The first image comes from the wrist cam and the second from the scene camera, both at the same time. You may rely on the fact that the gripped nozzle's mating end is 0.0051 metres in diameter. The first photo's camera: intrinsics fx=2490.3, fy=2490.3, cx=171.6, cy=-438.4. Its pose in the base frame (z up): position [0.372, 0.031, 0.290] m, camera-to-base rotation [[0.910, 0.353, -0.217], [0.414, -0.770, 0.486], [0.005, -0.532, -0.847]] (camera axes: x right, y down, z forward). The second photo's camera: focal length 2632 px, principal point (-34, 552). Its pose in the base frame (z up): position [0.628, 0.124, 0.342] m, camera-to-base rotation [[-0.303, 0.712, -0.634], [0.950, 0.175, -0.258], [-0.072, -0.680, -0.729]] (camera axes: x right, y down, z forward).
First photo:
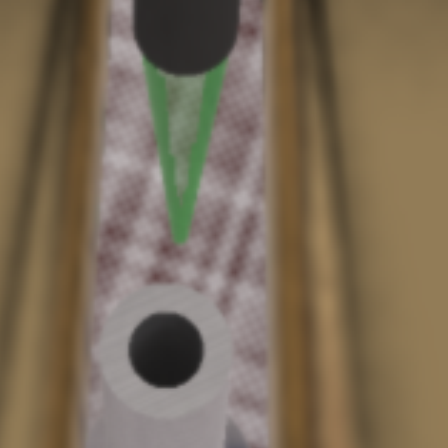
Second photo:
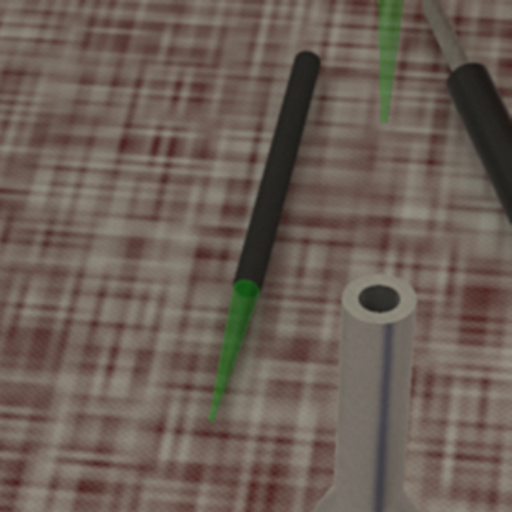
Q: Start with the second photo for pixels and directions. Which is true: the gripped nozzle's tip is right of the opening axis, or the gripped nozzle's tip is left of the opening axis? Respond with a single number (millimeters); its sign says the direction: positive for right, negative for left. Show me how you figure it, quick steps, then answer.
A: Tip at (384, 120), opening at (379, 298)
Gap along the axis ≈ 32.0 mm
Pushed straight in, it lands at (374, 303)
Its miss has a component of 4.7 px left
Scale that way ≈ 7.23 px/mm
Offset = 4.7 / 7.23 = 0.7 mm
Final answer: -0.7
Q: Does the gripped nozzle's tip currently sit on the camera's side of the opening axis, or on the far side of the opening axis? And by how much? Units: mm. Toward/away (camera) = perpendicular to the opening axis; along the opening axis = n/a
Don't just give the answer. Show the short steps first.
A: The second photo: tip at (384, 120), opening at (379, 298)
The first photo: tip at (180, 236), opening at (166, 349)
Let g be the gap along the axis, d the offset away from the second photo's camera, and s the offset to the right in the second photo
s ≈ -0.7 mm
In the second photo it looks 23.2 mm out along the axis: 0.75 g + 0.66 d = 23.2
In the first photo it looks 0.9 mm across the axis (right is positive): -0.97 d + 0.25 s = 0.9
Solving: g = 31.9 mm, d = -1.1 mm
Final answer: 1.1 mm to the camera's side
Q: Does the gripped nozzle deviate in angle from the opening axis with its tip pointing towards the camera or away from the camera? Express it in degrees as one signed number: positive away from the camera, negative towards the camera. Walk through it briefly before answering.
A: If it were straight, the gripped nozzle would be seen about 52° from end-on
It's seen about 52° from end-on
Its rear end leans 52 - 52 = 0°
Final answer: 0
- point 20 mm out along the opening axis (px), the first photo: (166, 275)
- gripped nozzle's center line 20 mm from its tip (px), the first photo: (182, 135)
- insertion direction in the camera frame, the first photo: [0.00, 0.53, 0.85]
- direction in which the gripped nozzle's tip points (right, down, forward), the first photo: [-0.01, 0.53, 0.85]
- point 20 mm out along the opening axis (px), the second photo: (385, 187)
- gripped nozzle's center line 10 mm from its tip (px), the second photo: (387, 58)
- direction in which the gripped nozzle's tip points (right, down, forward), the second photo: [0.07, 0.68, 0.73]
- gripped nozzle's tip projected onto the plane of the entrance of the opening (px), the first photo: (177, 361)
